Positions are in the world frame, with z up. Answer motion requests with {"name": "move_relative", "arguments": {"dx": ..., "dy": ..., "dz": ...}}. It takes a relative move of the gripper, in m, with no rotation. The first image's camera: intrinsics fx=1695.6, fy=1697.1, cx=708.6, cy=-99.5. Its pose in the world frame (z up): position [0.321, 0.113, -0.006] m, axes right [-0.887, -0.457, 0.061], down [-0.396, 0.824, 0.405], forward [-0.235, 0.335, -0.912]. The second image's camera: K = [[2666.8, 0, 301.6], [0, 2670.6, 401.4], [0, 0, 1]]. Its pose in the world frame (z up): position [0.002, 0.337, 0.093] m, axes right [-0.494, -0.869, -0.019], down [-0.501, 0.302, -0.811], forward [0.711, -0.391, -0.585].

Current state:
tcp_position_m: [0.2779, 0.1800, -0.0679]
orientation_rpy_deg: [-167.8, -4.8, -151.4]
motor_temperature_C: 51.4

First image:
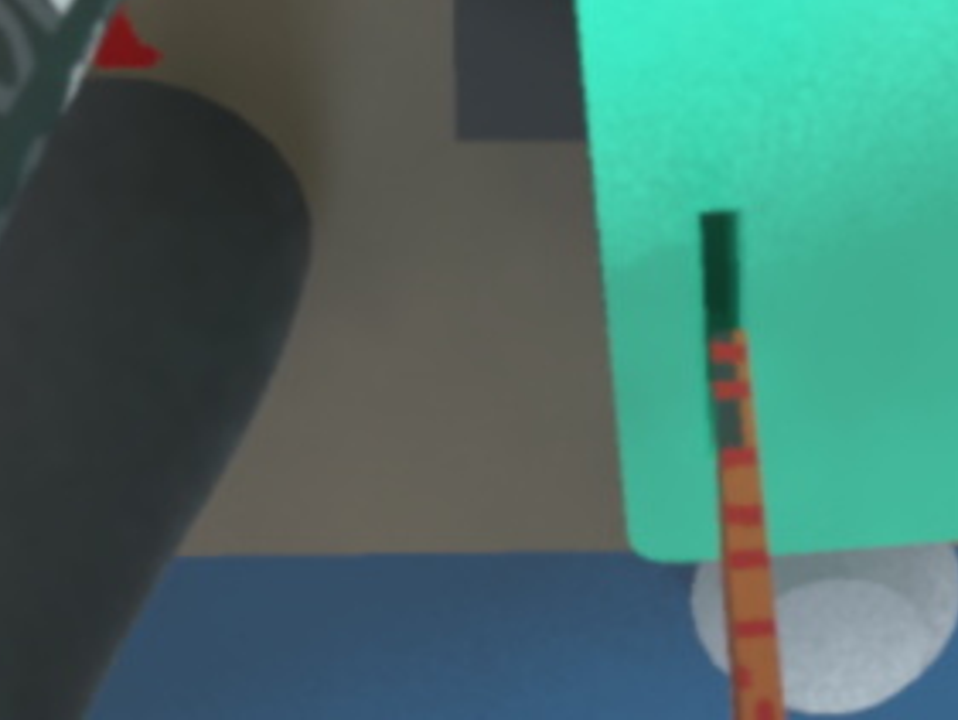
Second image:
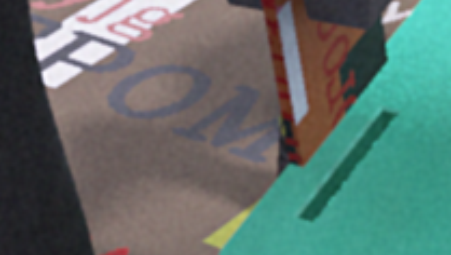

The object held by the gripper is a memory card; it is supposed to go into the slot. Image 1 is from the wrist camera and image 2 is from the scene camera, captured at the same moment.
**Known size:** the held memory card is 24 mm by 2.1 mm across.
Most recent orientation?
[-167.8, -4.8, -151.4]
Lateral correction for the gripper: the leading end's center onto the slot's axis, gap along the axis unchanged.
{"name": "move_relative", "arguments": {"dx": -0.0002, "dy": 0.0000, "dz": 0.0000}}
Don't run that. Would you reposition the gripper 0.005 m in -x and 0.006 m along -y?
{"name": "move_relative", "arguments": {"dx": -0.0050, "dy": -0.0060, "dz": 0.0000}}
